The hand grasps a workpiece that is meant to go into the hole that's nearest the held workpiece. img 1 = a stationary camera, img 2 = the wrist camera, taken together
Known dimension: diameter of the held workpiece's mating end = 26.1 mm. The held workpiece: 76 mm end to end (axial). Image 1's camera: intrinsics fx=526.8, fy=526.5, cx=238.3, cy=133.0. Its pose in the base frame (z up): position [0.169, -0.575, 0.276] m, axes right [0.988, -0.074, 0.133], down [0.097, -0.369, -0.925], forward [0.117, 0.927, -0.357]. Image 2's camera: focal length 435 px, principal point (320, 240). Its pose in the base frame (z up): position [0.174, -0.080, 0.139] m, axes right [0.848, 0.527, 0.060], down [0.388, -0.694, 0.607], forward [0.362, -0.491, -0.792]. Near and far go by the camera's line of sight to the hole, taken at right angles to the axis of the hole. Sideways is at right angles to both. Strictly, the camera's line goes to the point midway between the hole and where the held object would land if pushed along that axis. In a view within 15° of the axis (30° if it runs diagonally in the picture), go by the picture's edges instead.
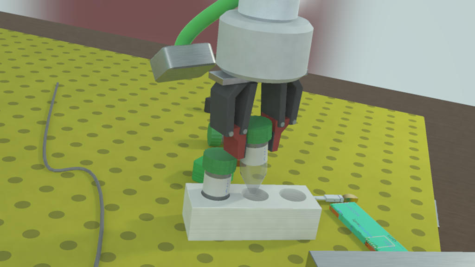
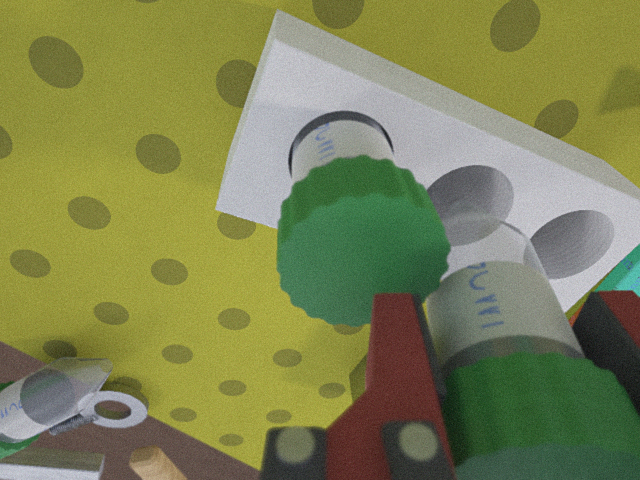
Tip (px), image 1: (252, 192)
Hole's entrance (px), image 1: (254, 194)
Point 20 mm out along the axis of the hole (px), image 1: (257, 176)
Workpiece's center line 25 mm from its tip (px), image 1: (253, 170)
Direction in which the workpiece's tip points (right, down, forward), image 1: [-0.01, 0.89, 0.45]
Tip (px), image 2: (461, 209)
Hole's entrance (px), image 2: (465, 208)
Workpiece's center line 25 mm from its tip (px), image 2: (477, 267)
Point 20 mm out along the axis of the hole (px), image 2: (490, 251)
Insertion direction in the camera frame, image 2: [-0.06, -0.61, 0.79]
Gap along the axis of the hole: 2.3 mm
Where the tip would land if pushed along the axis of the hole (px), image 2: (458, 205)
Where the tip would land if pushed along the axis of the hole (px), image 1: (252, 194)
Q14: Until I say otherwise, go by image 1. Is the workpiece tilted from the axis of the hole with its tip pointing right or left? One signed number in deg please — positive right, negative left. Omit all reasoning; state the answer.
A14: 6.4
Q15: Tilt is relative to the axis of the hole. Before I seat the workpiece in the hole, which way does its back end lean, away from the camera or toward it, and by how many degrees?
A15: Toward the camera, by 6.4 degrees.
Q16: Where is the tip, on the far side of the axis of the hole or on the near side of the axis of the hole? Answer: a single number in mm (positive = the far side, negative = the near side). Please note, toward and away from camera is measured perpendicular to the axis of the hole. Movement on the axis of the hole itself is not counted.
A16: -0.6
